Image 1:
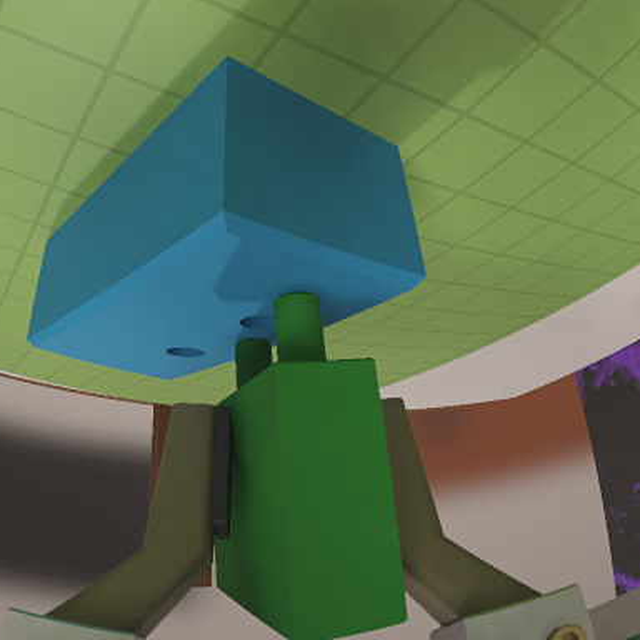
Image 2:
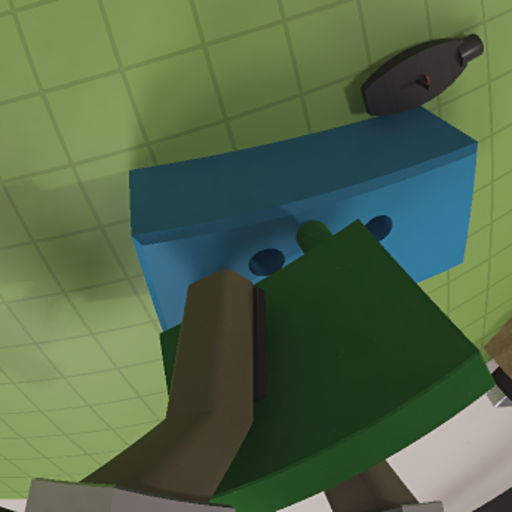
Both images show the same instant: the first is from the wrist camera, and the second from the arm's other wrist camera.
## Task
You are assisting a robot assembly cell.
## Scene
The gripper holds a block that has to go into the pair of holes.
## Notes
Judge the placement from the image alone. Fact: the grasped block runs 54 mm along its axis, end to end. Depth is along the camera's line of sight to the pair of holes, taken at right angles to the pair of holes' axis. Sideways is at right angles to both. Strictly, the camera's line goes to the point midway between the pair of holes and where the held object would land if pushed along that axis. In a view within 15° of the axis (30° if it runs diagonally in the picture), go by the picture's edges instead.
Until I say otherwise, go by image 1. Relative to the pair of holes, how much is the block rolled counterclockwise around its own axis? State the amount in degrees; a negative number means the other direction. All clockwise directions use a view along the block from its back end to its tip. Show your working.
Across its tip, its midline runs from [252, 322] to [290, 323]
Matched to the pair of holes, that would run from [256, 320] to [286, 325]
So it's rolled about 23° counterclockwise
=> 23

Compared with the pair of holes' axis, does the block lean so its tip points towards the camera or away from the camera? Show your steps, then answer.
Tip at [271, 322]
50 mm back along its center line: [291, 585]
If it were straight, that would be at [280, 588]
The difference has a component of 1.5 px away from the camera
At about 0.95 px/mm, that's 1.5 / 0.95 = 1.6 mm
Its back end leans asin(1.6 / 50) = 2° that way, so its tip points towards the camera
=> Towards

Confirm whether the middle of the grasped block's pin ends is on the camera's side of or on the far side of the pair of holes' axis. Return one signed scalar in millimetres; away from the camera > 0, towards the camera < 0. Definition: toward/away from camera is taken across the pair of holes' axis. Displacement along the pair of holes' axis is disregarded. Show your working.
Image 1: tip at [271, 322], pair of holes at [220, 339]
Image 2: tip at [258, 265], pair of holes at [324, 246]
Let g be the gap along the axis, d the offset away from image 1's camera, and s the offset to the right in image 1
s ≈ 10.0 mm
In image 1 it looks -3.2 mm out along the axis: 0.96 g + 0.29 d - 0.01 s = -3.2
In image 2 it looks -14.9 mm across the axis (right is positive): 0.96 d - 0.27 s = -14.9
Solving: g = 0.6 mm, d = -12.7 mm
=> -12.7

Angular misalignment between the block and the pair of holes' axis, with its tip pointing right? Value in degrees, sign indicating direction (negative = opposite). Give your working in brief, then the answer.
Tip at [271, 322]
50 mm back along its center line: [291, 585]
If it were straight, that would be at [280, 588]
The difference has a component of 11.4 px right
At about 6.34 px/mm, that's 11.4 / 6.34 = 1.8 mm
Its back end leans asin(1.8 / 50) = 2° that way, so its tip points left
=> -2

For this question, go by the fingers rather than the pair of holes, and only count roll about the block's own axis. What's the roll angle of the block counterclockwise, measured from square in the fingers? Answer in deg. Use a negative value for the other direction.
-15
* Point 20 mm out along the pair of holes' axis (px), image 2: [359, 300]
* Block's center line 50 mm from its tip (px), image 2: [343, 439]
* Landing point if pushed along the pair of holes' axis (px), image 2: [258, 263]
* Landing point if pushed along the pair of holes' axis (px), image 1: [271, 319]
